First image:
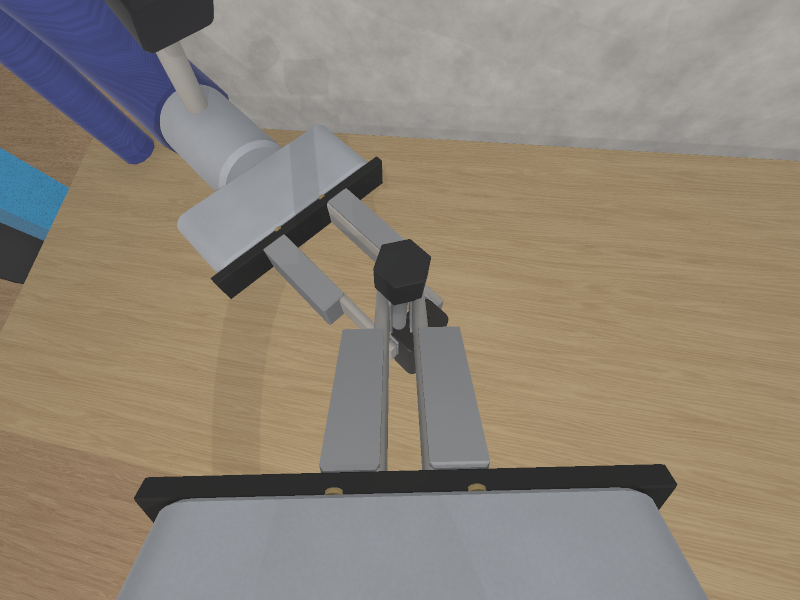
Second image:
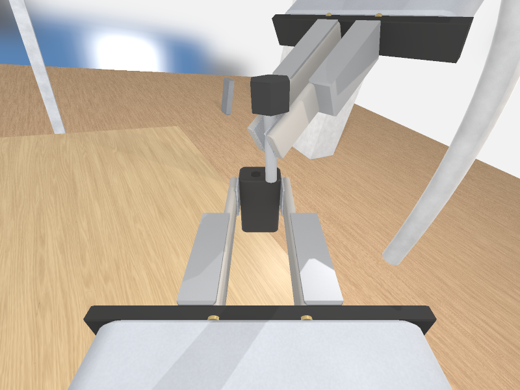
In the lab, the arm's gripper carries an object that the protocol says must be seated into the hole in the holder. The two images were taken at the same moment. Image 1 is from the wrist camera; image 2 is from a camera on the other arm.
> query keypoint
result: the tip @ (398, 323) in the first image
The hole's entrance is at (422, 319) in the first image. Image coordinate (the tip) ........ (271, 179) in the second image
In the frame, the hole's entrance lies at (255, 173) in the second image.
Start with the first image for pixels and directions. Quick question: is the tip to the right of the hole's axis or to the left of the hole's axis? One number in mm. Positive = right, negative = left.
-13
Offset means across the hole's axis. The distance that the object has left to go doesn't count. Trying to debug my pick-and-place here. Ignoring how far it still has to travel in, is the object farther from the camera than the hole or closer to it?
Closer
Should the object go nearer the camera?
No
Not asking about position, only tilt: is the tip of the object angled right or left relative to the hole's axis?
Left
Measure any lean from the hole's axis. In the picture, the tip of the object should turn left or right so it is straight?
right
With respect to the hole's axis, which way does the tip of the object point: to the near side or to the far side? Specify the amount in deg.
1° to the near side
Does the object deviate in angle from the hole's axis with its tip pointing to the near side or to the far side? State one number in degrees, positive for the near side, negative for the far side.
1
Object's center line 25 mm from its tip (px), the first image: (399, 303)
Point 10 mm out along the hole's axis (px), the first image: (423, 312)
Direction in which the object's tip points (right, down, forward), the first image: [-0.03, 0.43, 0.90]
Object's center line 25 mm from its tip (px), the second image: (270, 145)
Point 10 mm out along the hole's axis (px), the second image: (255, 161)
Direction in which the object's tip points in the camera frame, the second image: [0.04, 0.80, 0.59]
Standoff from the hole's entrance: 0 mm
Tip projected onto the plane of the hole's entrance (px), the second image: (271, 180)
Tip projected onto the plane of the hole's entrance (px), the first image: (398, 323)
